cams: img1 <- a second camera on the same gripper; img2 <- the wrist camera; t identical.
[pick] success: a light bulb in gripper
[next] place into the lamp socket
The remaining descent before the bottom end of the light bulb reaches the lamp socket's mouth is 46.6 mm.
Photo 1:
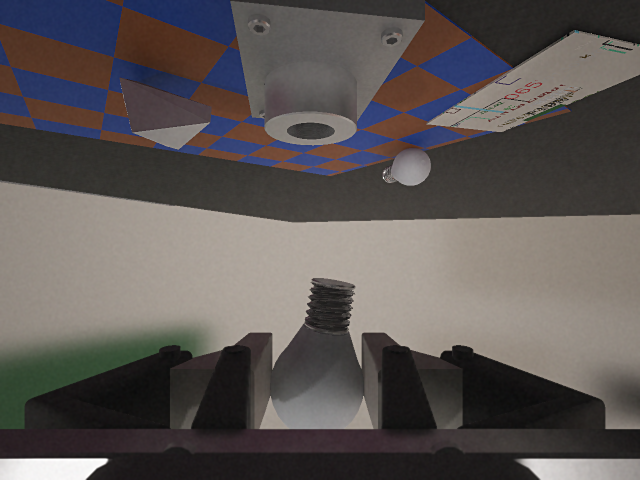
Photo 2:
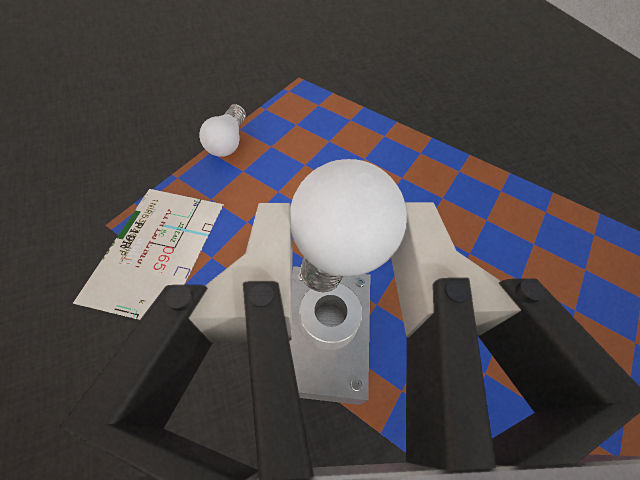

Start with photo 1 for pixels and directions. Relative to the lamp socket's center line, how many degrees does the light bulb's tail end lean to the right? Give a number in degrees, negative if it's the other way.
-9
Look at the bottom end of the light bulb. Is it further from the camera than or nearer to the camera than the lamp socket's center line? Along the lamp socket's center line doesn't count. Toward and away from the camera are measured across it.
Nearer
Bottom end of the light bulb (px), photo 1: [333, 281]
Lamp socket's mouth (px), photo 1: [310, 131]
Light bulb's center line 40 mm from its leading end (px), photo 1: [312, 413]
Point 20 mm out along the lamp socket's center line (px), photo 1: [310, 195]
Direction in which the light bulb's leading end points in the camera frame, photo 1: [0.16, -0.99, 0.01]
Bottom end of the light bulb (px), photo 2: [320, 273]
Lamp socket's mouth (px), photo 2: [330, 310]
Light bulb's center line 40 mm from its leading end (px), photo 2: [358, 194]
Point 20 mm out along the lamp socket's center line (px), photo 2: [334, 293]
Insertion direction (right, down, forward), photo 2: [-0.04, 0.53, 0.85]
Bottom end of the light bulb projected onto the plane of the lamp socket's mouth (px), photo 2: [315, 318]
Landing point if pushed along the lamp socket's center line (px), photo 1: [333, 127]
